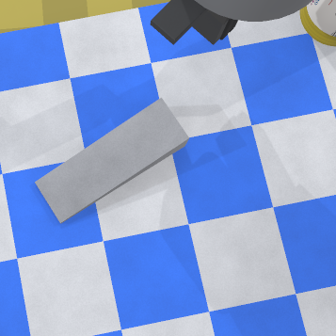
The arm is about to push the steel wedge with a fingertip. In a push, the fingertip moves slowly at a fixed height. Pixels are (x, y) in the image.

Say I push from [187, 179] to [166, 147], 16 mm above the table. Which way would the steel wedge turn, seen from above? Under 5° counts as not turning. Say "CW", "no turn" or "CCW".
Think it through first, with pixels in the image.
In the image, it goes mostly up.
The center of mass is at [126, 152].
The push's line passes right of the center of mass.
Pushing up, right of the center of mass, turns it counterclockwise.
Answer: CCW
